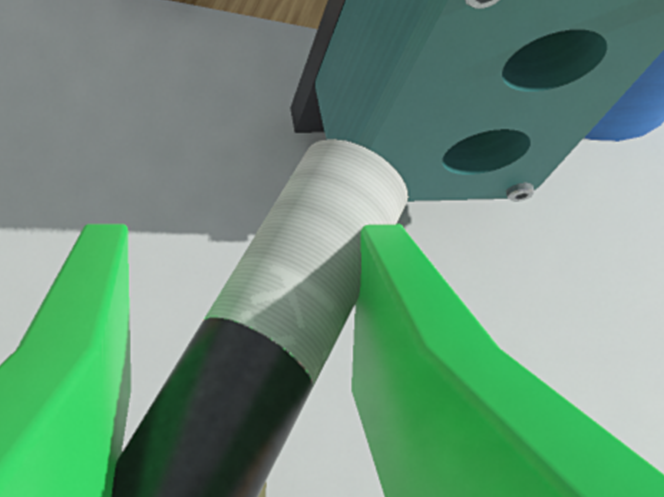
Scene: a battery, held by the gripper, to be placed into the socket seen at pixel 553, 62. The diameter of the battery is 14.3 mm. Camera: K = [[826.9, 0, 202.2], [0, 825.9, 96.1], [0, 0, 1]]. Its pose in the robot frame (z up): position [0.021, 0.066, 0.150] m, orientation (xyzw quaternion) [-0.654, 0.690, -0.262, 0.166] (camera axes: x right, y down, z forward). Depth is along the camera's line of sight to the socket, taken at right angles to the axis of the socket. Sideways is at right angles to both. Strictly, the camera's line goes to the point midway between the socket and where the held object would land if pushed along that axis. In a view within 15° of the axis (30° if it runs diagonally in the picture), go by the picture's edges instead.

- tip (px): (356, 176)
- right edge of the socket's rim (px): (607, 46)
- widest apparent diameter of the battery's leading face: 112 px
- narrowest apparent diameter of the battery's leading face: 59 px
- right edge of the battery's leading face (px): (406, 183)
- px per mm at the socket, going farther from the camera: 3.6
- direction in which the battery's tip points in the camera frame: [0.51, -0.69, 0.52]
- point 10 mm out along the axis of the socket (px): (577, 117)
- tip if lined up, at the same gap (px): (599, 171)
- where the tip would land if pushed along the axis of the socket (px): (330, 61)
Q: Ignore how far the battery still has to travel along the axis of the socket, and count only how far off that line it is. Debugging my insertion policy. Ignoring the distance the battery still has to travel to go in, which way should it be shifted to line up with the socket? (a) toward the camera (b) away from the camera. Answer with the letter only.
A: b
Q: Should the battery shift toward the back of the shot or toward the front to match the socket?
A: Toward the back
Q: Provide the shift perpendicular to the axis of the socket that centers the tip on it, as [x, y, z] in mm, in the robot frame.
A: [0.0, -34.6, -0.2]
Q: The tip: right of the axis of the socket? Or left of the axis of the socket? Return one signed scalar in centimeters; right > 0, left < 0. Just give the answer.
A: -2.99
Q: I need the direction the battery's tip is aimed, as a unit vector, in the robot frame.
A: [0.81, -0.58, 0.03]
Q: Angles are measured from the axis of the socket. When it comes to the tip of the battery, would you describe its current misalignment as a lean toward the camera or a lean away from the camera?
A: Away
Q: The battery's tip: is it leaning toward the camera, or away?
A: away
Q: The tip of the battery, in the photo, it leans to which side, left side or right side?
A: right
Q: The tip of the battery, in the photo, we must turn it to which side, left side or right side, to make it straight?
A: left
